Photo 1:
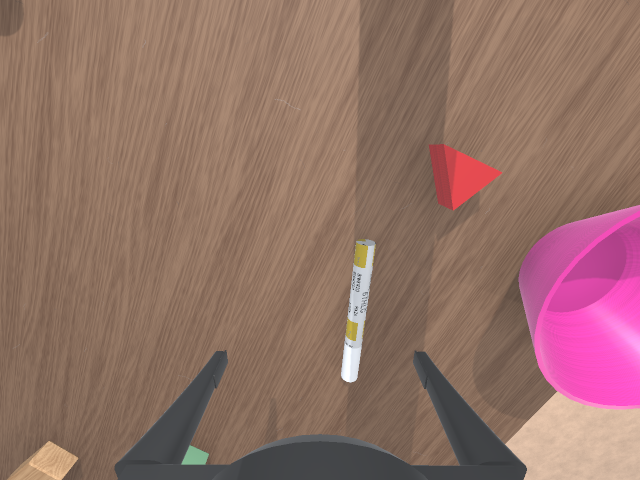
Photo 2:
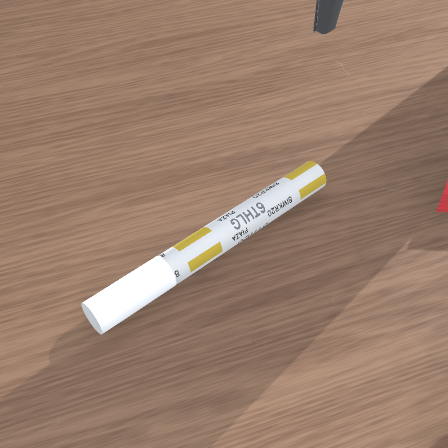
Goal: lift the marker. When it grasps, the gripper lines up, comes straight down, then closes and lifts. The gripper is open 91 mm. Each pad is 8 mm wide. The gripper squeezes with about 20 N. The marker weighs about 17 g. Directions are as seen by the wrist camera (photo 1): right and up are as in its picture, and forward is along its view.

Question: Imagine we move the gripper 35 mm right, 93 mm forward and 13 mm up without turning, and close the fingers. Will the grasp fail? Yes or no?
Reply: Yes
